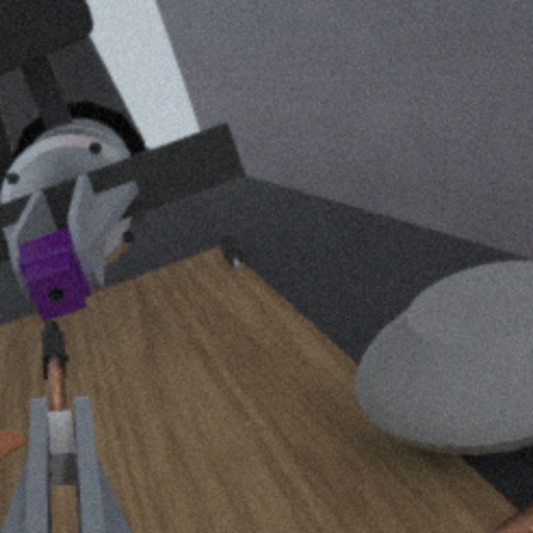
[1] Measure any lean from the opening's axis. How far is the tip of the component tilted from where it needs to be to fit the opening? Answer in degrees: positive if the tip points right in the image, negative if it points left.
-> -2°
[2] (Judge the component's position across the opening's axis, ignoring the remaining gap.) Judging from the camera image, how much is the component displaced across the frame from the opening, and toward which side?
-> 1.3 mm toward the left
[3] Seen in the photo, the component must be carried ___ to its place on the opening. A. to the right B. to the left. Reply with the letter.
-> A
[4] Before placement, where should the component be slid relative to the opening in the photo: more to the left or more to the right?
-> It should be slid more to the right.
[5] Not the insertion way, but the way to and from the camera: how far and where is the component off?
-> 2.7 mm too close to the camera
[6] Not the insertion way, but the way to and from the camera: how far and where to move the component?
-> 2.7 mm farther from the camera
